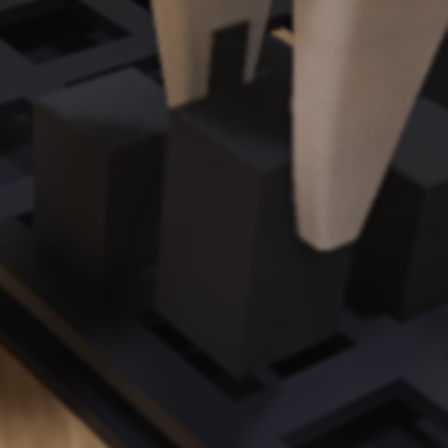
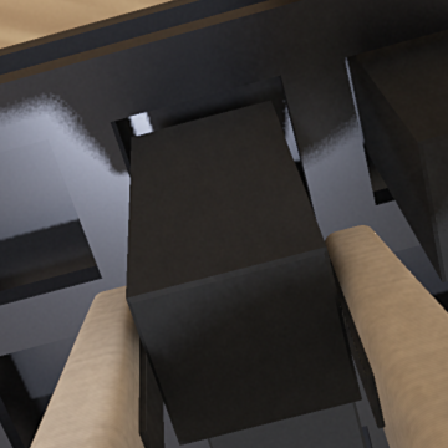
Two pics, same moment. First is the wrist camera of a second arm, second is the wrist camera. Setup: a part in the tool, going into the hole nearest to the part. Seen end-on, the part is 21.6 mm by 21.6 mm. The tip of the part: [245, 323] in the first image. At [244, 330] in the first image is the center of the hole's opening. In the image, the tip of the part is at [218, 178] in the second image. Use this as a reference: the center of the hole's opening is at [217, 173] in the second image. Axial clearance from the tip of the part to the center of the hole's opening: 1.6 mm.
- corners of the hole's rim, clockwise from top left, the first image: [133, 316], [252, 266], [358, 344], [235, 403]
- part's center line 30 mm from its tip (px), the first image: [264, 169]
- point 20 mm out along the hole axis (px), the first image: [256, 231]
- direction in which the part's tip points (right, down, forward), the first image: [-0.02, 0.79, 0.61]
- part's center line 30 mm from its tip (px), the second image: [240, 300]
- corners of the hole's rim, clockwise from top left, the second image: [110, 122], [281, 75], [316, 221], [159, 263]
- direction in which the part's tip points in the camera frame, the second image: [-0.07, -0.38, 0.92]
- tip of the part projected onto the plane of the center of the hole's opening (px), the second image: [217, 173]
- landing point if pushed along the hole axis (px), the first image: [244, 330]

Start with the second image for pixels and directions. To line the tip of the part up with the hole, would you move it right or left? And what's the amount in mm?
0.0 mm
